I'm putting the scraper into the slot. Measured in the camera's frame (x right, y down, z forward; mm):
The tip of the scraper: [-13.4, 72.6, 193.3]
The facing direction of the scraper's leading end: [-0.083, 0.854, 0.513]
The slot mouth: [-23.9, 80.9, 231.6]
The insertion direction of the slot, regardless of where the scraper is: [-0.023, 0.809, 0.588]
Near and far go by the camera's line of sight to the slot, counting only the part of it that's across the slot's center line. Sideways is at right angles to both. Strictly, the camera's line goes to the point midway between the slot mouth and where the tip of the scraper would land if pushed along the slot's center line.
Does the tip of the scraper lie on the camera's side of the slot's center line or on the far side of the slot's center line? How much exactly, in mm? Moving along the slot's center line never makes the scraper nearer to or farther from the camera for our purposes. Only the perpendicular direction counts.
Camera's side, 27.0 mm
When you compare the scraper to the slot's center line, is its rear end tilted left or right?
Right
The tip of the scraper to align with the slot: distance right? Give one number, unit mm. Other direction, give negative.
-6.8
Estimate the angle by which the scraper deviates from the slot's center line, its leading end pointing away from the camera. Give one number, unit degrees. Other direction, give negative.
-5
